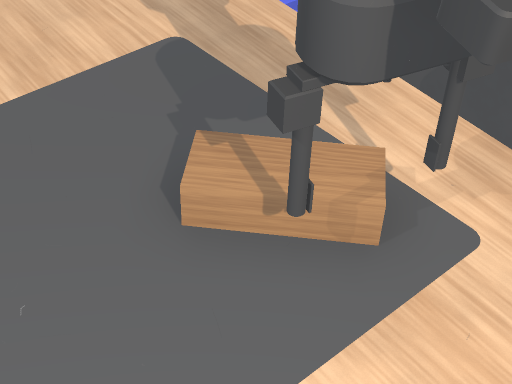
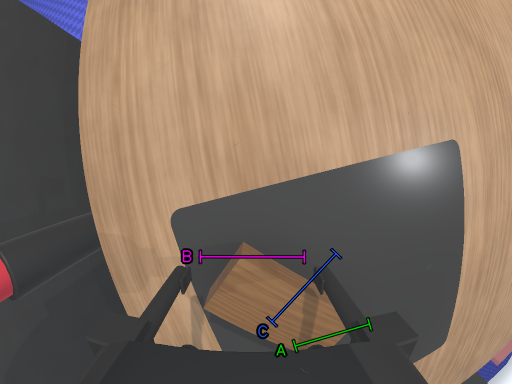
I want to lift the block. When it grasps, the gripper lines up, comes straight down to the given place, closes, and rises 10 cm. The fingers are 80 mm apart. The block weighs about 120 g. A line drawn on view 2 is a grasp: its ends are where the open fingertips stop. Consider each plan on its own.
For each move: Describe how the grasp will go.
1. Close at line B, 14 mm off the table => It slips out as the fingers close.
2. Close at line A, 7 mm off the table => A finger catches its edge, and pushes it aside.
